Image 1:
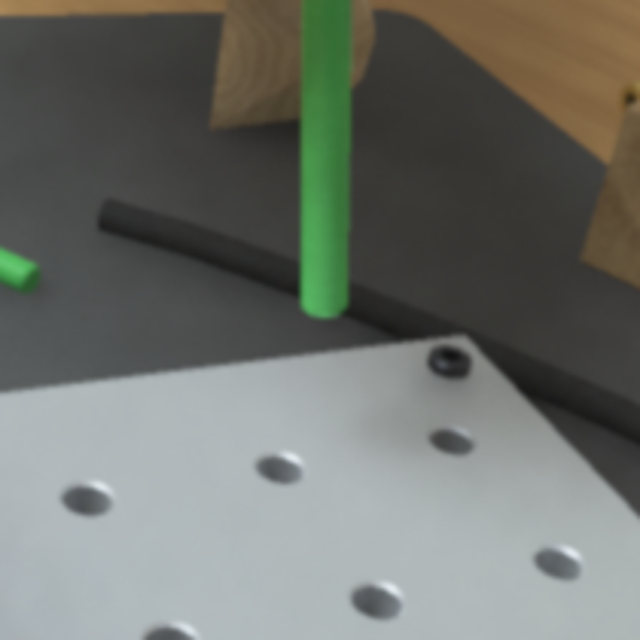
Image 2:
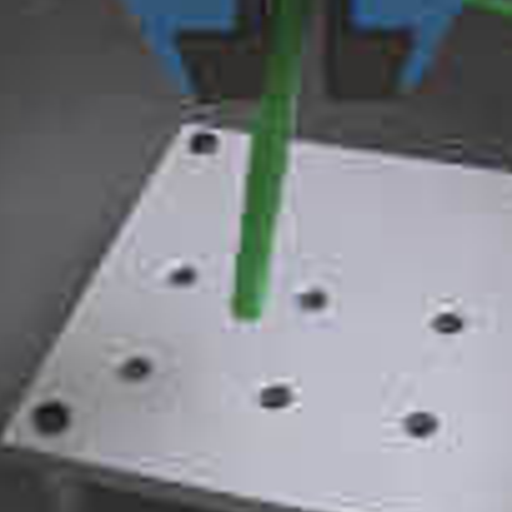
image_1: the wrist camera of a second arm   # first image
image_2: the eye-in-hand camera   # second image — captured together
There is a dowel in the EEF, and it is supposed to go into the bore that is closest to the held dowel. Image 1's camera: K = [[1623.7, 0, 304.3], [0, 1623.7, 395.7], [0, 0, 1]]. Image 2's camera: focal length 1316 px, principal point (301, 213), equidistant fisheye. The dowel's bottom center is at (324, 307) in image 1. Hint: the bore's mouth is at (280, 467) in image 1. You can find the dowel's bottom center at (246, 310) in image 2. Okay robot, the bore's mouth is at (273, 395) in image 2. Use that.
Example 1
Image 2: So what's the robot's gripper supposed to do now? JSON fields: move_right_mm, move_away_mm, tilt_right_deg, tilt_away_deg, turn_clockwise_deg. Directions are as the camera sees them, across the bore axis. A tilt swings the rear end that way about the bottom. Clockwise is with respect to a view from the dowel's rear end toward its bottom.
{"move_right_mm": 3.0, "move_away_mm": 1.2, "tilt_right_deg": -7, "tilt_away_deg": 7, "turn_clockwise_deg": 0}
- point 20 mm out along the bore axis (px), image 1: (316, 294)
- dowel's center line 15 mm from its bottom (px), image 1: (325, 162)
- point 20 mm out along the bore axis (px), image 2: (270, 286)
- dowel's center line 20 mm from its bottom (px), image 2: (262, 199)
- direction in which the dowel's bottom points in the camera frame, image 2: [-0.12, 0.70, 0.71]
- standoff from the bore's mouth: 17.1 mm
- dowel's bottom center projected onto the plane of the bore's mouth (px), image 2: (251, 402)
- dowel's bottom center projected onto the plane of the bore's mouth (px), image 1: (293, 452)

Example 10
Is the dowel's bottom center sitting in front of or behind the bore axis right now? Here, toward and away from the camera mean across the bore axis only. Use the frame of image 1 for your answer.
behind

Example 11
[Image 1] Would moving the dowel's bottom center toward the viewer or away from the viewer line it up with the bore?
toward
